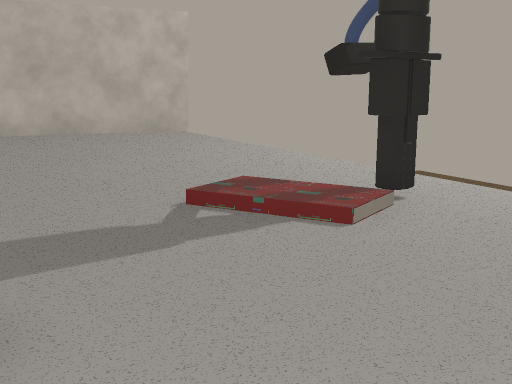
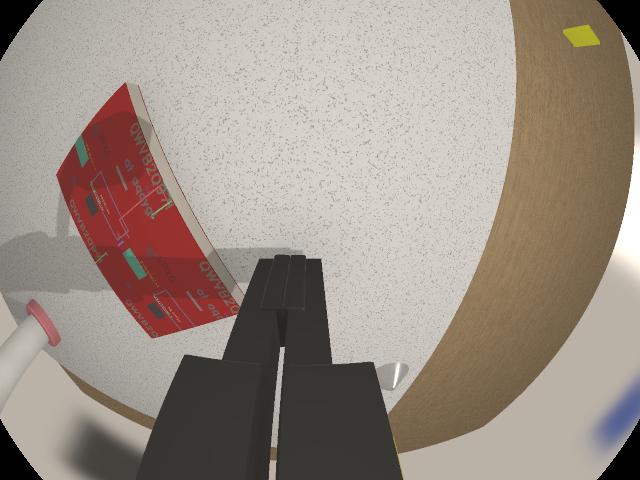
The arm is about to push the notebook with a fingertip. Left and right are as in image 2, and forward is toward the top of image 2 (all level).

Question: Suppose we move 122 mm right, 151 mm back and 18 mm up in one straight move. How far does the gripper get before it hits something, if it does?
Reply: All the way

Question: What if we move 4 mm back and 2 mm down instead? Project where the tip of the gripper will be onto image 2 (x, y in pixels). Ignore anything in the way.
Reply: (291, 276)

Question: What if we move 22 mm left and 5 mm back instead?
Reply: (253, 280)
